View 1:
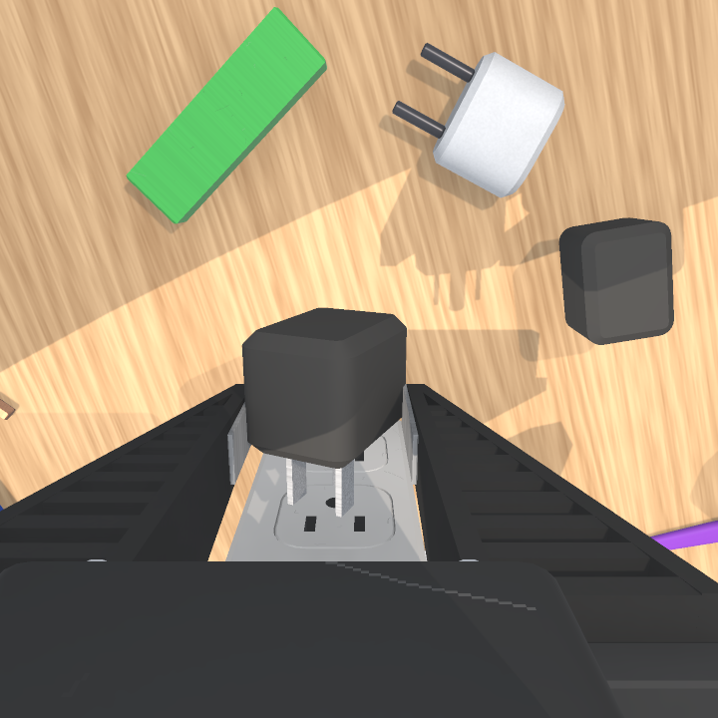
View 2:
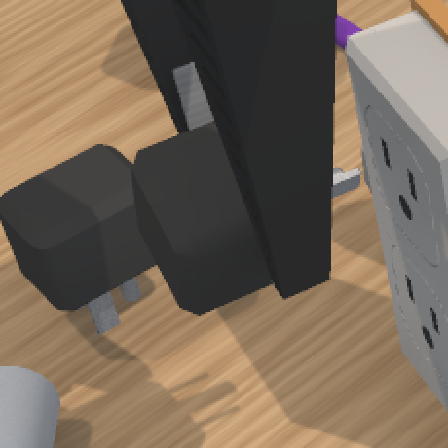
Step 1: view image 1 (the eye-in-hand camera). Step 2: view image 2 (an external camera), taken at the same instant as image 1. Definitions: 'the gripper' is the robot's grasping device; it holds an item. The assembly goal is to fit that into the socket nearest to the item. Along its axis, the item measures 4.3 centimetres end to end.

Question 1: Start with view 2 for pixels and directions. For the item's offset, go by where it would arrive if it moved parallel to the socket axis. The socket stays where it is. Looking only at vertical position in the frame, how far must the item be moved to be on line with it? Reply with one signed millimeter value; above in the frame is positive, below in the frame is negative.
-9.4 mm
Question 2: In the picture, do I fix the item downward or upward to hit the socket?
Fix it downward in the picture.
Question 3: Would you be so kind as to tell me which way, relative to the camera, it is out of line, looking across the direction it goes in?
Toward the camera
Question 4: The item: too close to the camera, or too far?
Too close
